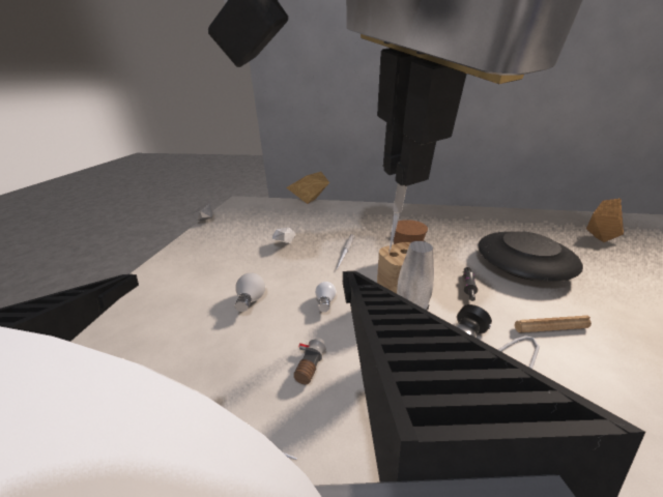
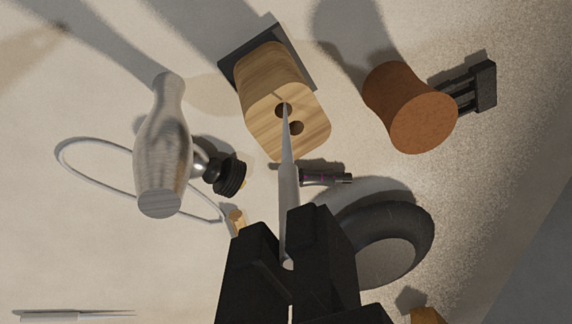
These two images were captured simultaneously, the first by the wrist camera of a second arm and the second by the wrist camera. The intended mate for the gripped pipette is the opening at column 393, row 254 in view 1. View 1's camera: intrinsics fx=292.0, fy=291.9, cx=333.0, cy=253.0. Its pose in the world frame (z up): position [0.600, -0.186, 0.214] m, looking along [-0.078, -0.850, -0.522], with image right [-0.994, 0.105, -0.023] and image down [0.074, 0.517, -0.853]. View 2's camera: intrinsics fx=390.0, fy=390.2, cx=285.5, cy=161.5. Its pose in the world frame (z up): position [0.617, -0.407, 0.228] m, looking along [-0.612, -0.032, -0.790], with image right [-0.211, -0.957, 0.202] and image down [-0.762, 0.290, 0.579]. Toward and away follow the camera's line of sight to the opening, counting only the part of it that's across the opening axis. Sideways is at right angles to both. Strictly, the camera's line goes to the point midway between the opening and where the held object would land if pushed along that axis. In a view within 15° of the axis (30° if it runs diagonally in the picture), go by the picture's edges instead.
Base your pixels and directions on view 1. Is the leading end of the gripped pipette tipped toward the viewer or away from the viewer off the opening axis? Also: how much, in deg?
10° away
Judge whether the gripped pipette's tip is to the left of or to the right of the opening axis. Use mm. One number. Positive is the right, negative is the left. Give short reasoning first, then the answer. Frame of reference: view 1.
Leading end at (389, 252), opening at (393, 254)
Gap along the axis ≈ 1.4 mm
Pushed straight in, it lands at (389, 254)
Its miss has a component of 4.8 px to the left
Scale that way ≈ 1.05 px/mm
Offset = 4.8 / 1.05 = 4.6 mm
Answer: -4.6
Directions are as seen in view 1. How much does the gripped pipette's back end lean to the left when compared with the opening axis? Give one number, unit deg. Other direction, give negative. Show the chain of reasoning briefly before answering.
Leading end at (389, 252)
50 mm back along its center line: (397, 208)
If it were straight, that would be at (393, 204)
The difference has a component of 4.4 px to the right
At about 1.18 px/mm, that's 4.4 / 1.18 = 3.7 mm
Its back end leans asin(3.7 / 50) = 4° that way, so its leading end points to the left
Answer: -4
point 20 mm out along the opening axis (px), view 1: (395, 236)
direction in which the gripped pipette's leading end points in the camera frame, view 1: [-0.01, 0.75, 0.67]
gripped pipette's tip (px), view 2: (284, 103)
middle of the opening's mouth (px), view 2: (283, 110)
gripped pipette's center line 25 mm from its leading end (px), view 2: (286, 133)
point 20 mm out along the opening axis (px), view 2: (292, 131)
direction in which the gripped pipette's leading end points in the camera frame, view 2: [-0.03, -0.64, 0.77]
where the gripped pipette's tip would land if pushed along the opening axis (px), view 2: (284, 101)
